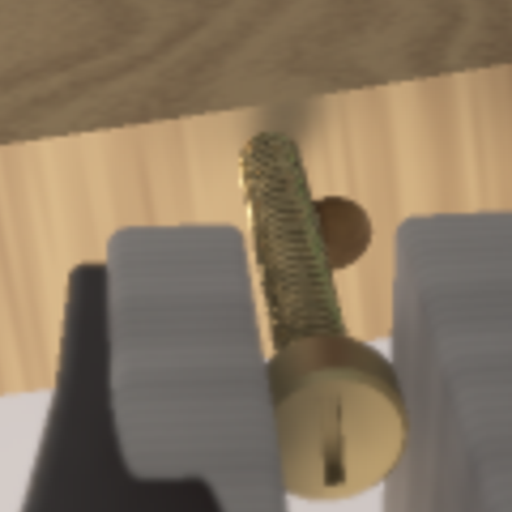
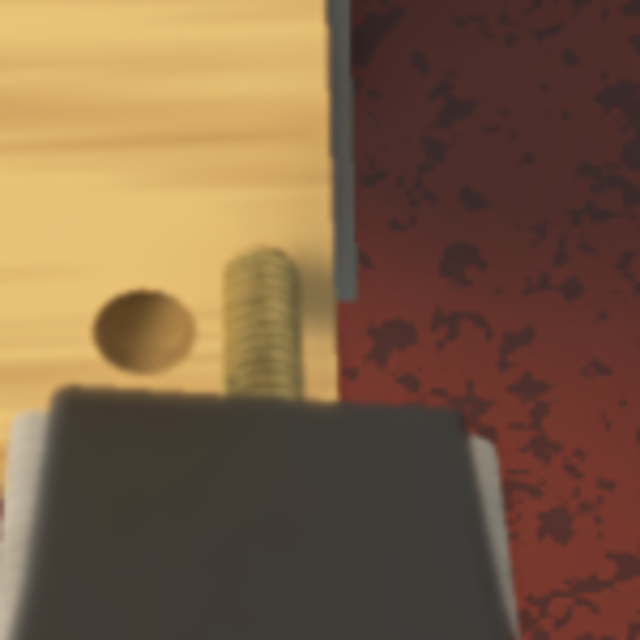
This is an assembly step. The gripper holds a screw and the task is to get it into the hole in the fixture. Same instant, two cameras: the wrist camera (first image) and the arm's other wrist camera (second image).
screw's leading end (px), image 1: (269, 158)
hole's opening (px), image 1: (330, 234)
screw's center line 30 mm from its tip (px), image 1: (325, 409)
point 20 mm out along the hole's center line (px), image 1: (371, 396)
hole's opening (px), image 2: (144, 332)
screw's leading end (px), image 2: (260, 276)
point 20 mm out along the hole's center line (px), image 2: (137, 590)
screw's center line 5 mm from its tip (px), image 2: (261, 335)
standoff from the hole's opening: 0.2 mm
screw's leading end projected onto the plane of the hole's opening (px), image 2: (260, 274)
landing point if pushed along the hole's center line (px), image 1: (269, 157)
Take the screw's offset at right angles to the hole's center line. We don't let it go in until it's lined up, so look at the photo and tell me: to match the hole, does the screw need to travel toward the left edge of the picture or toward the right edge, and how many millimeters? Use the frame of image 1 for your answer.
Toward the right edge, 2.7 mm
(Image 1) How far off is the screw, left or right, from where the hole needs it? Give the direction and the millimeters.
2.7 mm left
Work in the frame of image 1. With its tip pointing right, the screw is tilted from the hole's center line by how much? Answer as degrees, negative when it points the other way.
0
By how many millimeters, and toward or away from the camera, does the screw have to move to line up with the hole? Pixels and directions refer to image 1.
6.2 mm away from the camera.
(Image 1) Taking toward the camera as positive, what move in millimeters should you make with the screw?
-6.2 mm
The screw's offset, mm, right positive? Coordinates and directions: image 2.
5.8 mm
